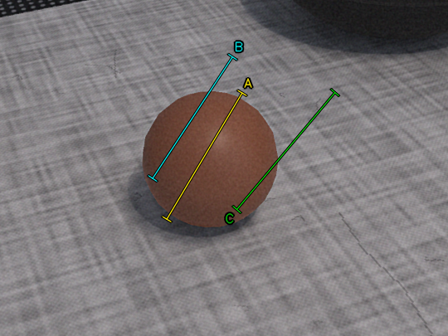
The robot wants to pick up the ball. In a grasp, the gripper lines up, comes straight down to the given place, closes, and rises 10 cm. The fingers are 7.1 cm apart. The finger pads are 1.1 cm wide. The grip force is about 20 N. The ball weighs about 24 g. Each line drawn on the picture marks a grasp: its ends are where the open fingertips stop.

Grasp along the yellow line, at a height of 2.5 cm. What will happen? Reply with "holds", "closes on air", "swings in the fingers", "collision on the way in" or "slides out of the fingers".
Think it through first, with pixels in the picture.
Open fingertips: (166, 219) and (242, 93)
Way in: clear.
The fingers overlap it by 1.8 cm from their tips.
Width at the pads: 4.1 cm
Once gripped, the pads press on it about 10° from head-on.
Weight: about 24 g
Center of mass: (209, 158), 0.1 cm horizontally from the middle of where it's gripped
The pads can hold that.
Answer: holds
